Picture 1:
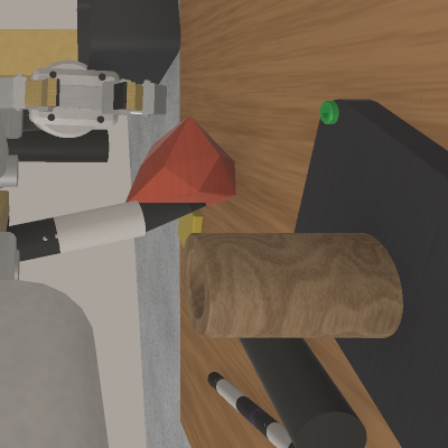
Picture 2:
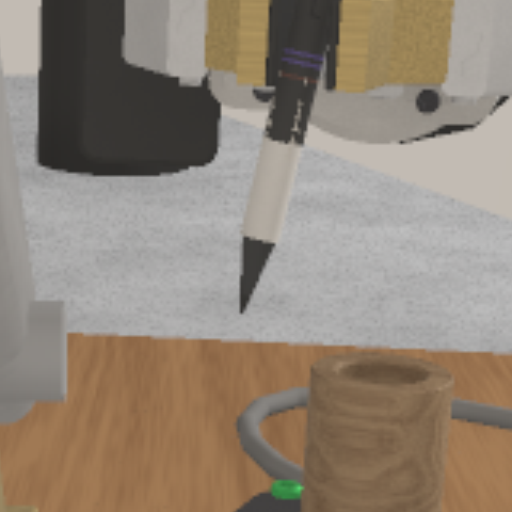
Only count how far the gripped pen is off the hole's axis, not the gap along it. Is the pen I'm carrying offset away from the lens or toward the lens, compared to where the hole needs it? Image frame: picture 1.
It's offset toward the lens.
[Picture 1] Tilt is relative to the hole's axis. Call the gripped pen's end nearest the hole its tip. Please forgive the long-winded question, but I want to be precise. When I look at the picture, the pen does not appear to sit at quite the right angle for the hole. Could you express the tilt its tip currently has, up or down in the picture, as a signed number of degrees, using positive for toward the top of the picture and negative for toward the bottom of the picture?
+11°
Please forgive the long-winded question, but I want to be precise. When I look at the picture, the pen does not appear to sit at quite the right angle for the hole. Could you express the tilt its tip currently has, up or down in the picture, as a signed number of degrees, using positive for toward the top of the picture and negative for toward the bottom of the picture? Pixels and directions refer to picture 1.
+11°
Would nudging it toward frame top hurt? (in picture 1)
Yes
